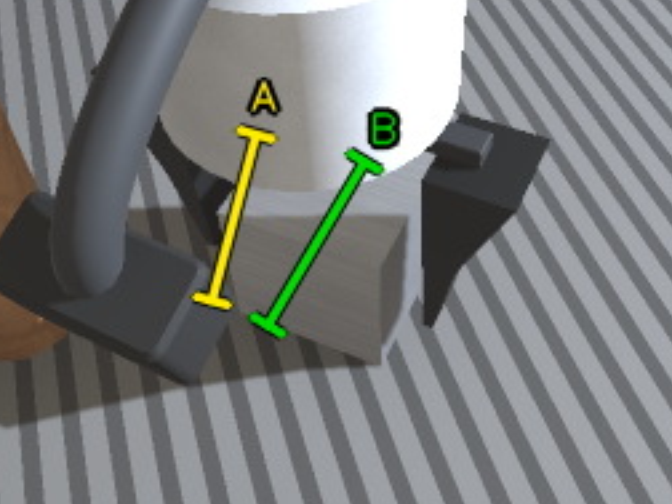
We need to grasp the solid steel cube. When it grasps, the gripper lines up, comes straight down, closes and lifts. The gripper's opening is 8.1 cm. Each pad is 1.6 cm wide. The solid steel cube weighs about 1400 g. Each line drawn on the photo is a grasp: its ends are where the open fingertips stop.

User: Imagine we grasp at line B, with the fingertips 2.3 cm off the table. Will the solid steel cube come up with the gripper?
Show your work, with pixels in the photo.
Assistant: Open fingertips: (267, 325) and (364, 161)
Way in: clear.
The fingers overlap it by 3.3 cm from their tips.
Width at the pads: 5.6 cm
Once gripped, the pads press on it head-on.
Weight: about 1400 g
Center of mass: (339, 232), 0.7 cm horizontally from the middle of where it's gripped
The pads can hold that.
Answer: Yes.
